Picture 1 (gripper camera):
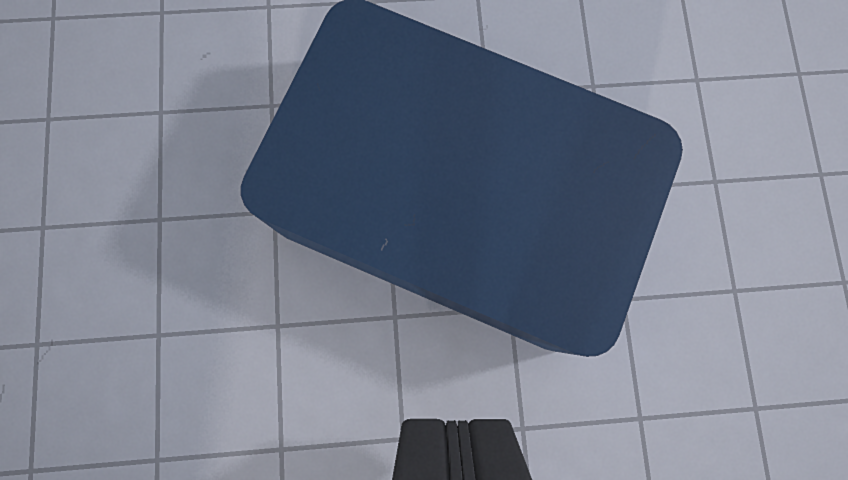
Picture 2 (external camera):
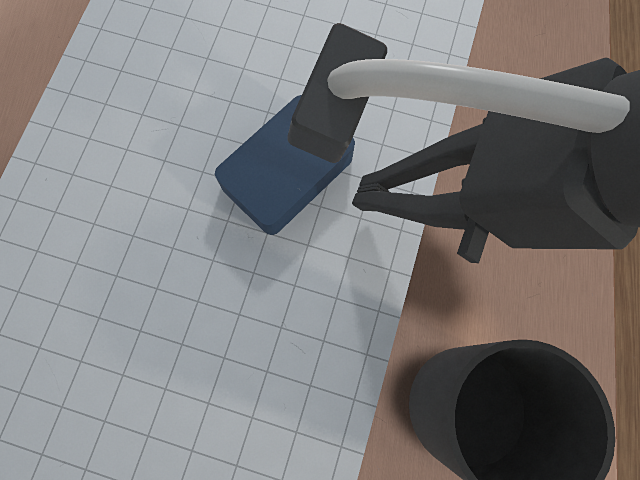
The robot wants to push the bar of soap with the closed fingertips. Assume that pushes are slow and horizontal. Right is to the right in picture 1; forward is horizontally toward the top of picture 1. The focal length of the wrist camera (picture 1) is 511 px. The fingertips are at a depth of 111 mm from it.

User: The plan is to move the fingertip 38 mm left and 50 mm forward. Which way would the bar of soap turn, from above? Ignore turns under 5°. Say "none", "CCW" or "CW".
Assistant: CW
